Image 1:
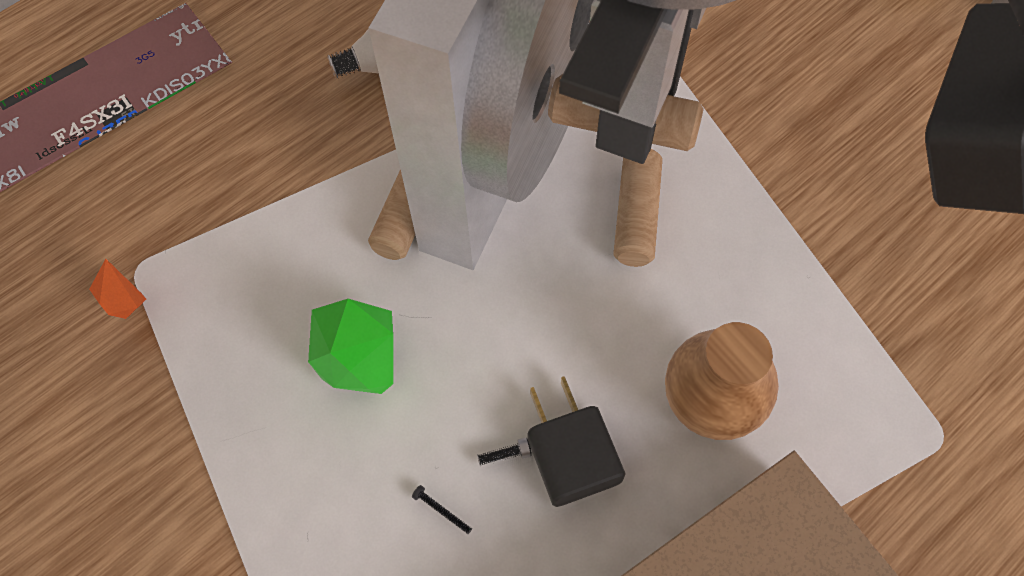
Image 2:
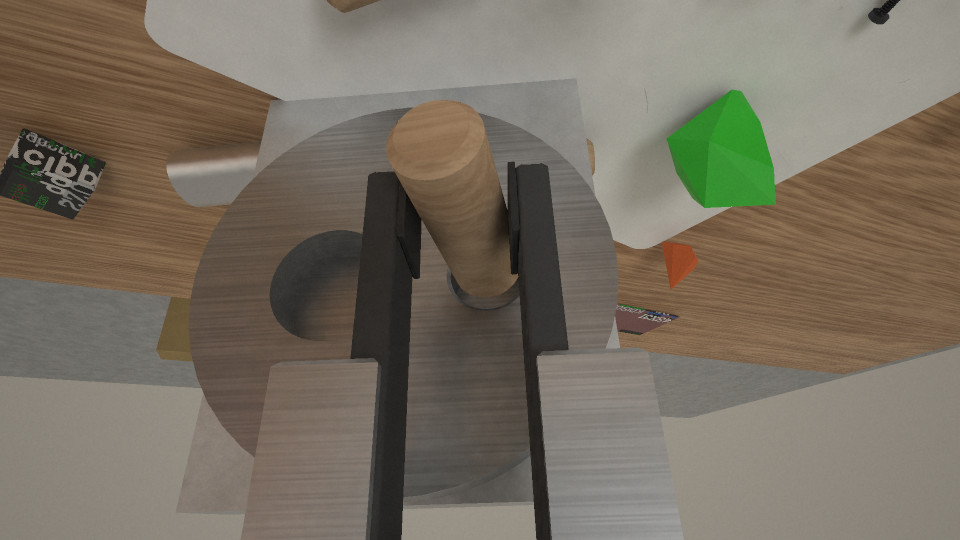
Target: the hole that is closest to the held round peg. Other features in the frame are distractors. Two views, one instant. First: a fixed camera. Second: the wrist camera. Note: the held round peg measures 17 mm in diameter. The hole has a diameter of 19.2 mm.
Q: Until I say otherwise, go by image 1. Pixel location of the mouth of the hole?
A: (543, 93)
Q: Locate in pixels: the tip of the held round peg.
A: (552, 97)
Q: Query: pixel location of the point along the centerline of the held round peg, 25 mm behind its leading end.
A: (623, 111)
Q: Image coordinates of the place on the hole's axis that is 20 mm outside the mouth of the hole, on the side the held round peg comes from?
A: (598, 111)
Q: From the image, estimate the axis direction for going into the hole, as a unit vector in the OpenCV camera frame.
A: [-0.93, -0.34, 0.17]
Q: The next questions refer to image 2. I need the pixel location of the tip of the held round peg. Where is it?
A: (488, 269)
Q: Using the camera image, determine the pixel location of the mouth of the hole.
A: (486, 273)
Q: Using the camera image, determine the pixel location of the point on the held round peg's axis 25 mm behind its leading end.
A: (466, 216)
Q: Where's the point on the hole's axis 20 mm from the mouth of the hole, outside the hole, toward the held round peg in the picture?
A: (481, 233)
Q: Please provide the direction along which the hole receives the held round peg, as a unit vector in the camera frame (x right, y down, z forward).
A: [0.08, 0.46, 0.89]
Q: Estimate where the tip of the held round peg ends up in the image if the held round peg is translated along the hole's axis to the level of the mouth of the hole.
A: (489, 275)
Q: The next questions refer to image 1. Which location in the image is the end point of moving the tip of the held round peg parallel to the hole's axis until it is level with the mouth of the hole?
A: (543, 94)
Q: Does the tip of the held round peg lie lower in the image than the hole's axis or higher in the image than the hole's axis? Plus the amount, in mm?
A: 0.1 mm lower
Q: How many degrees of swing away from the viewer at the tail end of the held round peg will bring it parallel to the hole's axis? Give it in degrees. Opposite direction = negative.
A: -4
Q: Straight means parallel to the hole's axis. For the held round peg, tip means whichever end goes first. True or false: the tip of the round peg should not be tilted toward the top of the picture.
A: False
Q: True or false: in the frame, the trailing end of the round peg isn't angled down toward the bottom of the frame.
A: True
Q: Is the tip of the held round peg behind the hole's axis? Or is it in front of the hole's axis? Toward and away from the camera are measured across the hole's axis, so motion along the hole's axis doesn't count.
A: in front
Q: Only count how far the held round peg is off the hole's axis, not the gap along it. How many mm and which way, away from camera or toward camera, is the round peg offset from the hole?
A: 1.0 mm toward the camera.
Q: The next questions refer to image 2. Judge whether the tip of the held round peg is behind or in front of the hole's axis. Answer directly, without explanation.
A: in front
